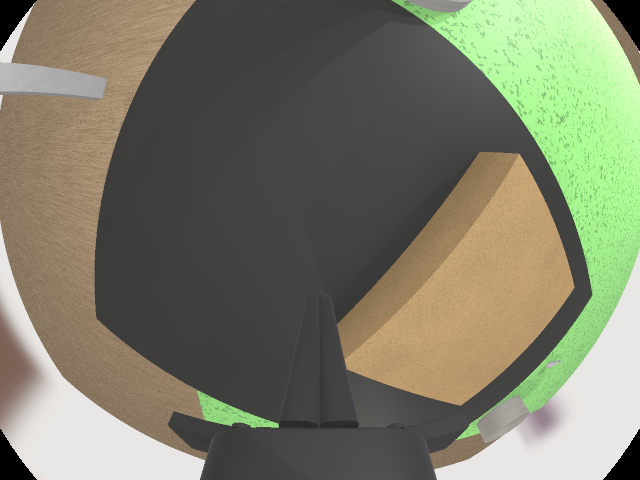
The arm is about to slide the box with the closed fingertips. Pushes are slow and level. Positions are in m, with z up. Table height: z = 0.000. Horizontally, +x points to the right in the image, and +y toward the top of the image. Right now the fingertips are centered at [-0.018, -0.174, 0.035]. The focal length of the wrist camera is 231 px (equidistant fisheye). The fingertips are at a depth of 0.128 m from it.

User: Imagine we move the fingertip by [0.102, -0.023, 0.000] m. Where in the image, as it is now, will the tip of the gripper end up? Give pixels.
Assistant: [463, 316]

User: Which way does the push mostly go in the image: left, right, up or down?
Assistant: right

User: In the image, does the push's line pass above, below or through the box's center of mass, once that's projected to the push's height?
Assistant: Through it

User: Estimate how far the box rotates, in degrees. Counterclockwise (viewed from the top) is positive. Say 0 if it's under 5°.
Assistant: 0

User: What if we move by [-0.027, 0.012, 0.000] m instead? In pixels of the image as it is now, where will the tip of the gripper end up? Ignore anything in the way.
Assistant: [269, 278]

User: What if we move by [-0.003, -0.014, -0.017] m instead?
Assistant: [315, 300]

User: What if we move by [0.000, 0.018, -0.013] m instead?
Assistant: [318, 259]
